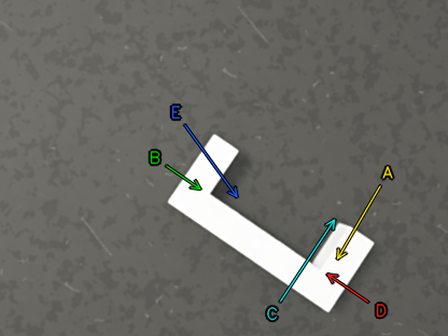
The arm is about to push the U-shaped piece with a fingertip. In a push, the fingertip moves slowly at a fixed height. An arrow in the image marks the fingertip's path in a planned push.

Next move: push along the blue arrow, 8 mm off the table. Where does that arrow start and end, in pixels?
From [184, 125] to [236, 196]

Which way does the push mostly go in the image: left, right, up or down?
down

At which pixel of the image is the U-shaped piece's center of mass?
[261, 230]

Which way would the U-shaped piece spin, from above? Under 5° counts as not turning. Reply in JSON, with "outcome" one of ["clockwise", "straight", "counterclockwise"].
{"outcome": "straight"}
